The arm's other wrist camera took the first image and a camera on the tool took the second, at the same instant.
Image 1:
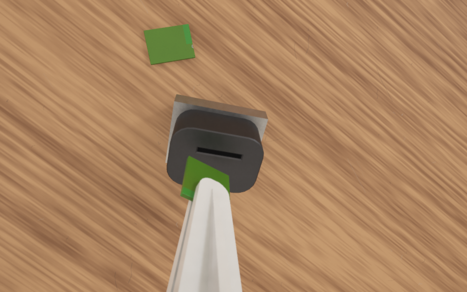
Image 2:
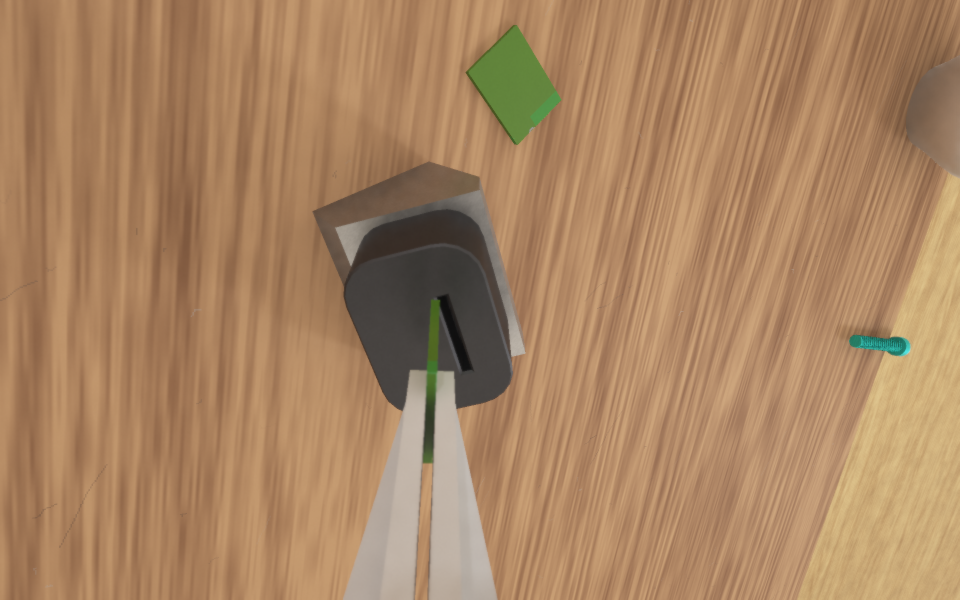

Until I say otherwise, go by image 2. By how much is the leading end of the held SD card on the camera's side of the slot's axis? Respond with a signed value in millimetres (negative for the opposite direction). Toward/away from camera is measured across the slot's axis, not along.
3.7
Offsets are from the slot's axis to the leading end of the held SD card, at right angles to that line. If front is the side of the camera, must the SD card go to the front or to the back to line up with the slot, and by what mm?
To the back, 3.7 mm.
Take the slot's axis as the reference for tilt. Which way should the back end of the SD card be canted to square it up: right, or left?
It should be canted left.
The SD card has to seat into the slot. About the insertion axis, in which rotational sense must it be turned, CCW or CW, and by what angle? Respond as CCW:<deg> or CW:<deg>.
CCW:19
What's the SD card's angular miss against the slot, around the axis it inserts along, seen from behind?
19 degrees clockwise
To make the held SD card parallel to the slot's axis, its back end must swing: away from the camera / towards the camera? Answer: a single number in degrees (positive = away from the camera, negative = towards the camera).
1
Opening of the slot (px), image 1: (219, 153)
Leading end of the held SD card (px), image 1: (208, 167)
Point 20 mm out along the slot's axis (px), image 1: (219, 175)
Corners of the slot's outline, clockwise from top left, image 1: (197, 147), (242, 155), (240, 159), (196, 152)
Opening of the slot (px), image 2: (454, 336)
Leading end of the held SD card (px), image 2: (433, 341)
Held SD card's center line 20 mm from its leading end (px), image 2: (431, 387)
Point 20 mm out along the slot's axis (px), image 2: (452, 380)
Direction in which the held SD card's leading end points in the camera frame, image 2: [-0.04, -0.46, 0.89]
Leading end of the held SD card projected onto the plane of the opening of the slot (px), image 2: (435, 323)
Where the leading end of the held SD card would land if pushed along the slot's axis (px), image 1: (208, 158)
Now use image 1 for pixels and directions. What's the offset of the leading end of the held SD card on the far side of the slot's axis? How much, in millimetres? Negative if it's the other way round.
2.8
